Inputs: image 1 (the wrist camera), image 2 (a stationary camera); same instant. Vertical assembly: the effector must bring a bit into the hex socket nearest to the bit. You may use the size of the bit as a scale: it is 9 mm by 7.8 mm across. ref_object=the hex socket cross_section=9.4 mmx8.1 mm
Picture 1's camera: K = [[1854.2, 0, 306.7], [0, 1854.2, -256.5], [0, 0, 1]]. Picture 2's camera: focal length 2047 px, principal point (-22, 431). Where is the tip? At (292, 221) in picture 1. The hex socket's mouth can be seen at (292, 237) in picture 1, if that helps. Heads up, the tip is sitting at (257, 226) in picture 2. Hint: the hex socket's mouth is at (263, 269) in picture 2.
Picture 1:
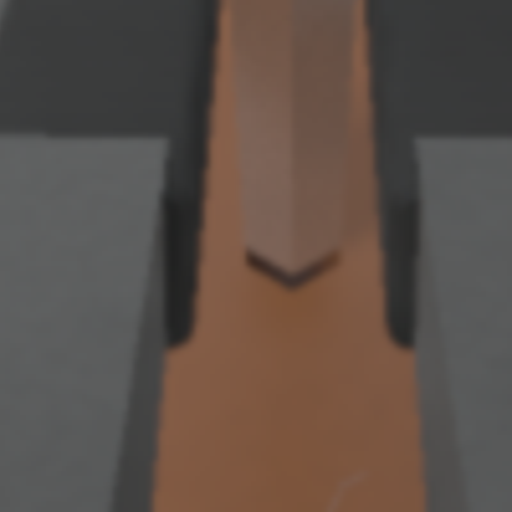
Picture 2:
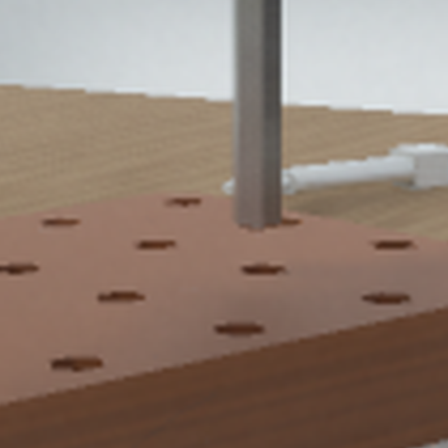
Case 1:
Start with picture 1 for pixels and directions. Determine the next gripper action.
Shift the bit 1.5 mm away from the viewer. Then push it straight in.
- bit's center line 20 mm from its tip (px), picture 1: (292, 127)
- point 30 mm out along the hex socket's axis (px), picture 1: (293, 98)
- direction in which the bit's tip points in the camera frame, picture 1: [-0.01, 0.55, 0.83]
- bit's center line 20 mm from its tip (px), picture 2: (257, 115)
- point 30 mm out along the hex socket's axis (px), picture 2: (264, 105)
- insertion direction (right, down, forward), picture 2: [0.04, 0.96, 0.29]
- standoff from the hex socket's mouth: 8.3 mm
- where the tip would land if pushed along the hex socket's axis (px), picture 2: (257, 271)
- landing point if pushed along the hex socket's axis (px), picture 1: (292, 254)
